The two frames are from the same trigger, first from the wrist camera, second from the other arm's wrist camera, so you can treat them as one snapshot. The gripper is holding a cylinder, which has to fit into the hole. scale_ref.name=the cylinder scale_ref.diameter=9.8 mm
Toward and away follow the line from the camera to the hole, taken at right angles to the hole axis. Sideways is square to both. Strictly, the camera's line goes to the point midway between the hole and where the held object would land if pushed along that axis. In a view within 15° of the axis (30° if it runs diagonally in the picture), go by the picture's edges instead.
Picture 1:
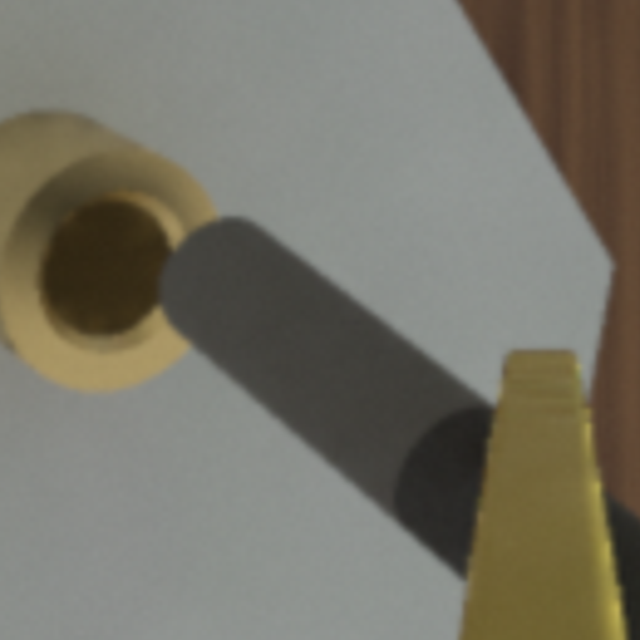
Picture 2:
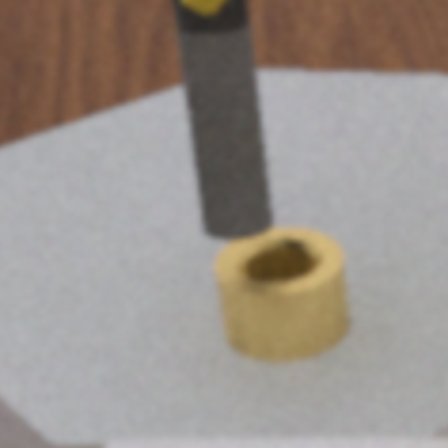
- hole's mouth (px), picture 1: x=115, y=273
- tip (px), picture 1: x=219, y=279
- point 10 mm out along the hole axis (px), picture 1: x=183, y=315
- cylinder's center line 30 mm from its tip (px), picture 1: x=461, y=477
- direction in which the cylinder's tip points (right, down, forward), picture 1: [-0.60, -0.51, 0.61]
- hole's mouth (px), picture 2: x=279, y=260
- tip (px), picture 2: x=238, y=226
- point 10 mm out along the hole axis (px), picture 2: x=272, y=200
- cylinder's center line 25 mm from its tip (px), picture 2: x=217, y=56
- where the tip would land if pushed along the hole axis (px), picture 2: x=243, y=264
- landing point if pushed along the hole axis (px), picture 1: x=175, y=254
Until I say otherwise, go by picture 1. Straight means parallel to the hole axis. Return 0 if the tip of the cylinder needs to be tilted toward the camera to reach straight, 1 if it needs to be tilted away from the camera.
1
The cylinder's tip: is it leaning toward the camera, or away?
toward
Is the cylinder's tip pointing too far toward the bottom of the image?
No
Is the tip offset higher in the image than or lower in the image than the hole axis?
higher
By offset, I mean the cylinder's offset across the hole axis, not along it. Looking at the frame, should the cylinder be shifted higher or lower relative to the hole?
Lower
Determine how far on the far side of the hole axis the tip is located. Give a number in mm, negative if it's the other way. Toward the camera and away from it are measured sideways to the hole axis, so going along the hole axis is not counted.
3.6
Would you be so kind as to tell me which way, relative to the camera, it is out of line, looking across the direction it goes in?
Away from the camera
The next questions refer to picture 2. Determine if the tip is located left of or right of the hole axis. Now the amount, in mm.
left, 5.0 mm
